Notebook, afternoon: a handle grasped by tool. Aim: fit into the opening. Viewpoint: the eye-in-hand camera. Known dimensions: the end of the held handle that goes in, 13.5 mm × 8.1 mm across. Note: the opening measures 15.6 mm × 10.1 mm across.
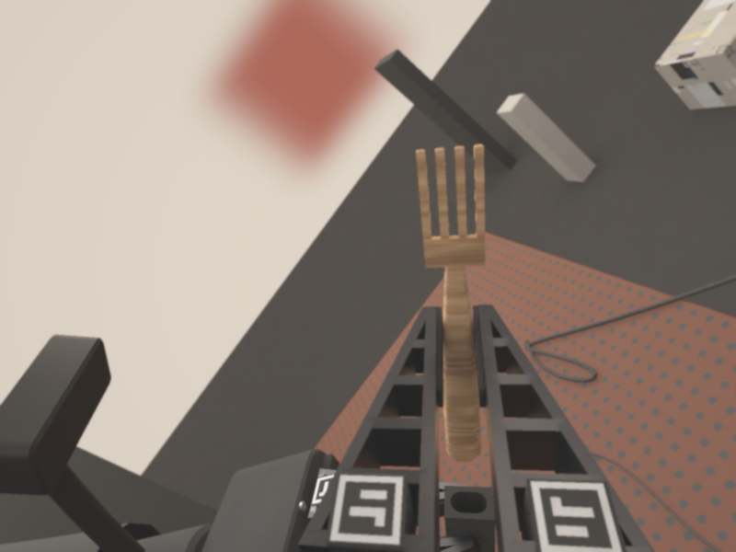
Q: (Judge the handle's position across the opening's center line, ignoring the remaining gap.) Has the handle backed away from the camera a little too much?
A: Yes
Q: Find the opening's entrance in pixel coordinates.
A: [468, 502]
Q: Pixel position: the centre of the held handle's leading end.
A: [464, 456]
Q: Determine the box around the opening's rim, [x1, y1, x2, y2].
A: [450, 491, 487, 513]
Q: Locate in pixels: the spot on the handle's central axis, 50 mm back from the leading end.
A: [459, 363]
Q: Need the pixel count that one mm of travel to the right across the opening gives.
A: 2.4
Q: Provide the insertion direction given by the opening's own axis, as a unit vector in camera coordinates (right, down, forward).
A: [0.14, 0.86, 0.49]
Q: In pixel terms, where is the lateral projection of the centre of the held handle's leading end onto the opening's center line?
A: [466, 459]
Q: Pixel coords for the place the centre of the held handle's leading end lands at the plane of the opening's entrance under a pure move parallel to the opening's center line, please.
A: [466, 498]
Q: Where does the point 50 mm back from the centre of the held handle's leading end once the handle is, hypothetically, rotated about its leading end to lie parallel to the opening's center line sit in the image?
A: [459, 362]
